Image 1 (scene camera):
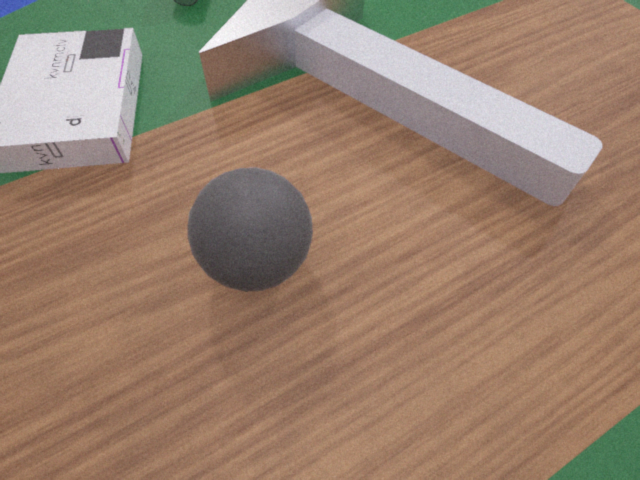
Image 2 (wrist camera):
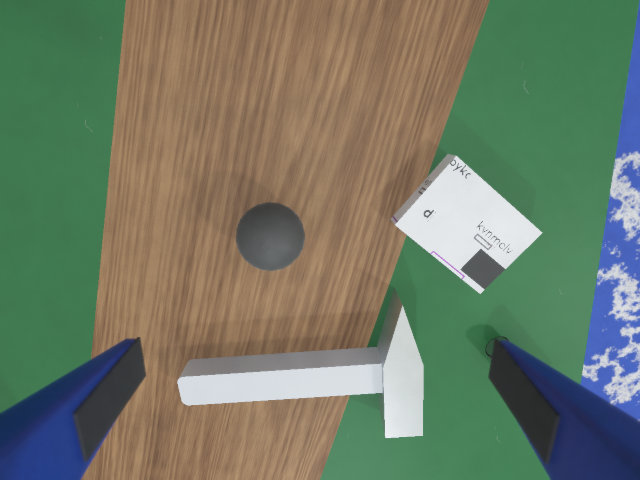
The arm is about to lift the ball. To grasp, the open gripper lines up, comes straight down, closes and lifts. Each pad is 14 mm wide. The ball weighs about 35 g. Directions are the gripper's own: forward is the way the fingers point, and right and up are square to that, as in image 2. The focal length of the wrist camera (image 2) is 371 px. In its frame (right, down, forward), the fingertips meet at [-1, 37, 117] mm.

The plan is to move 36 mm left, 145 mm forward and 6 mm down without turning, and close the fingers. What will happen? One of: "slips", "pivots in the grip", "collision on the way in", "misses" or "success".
success

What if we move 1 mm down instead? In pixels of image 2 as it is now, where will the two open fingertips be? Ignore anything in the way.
[143, 358] and [490, 360]

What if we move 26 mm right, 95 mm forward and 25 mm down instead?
[267, 295] and [456, 296]

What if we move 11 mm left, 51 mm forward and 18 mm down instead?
[175, 322] and [413, 324]

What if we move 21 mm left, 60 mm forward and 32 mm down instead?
[165, 339] and [386, 340]
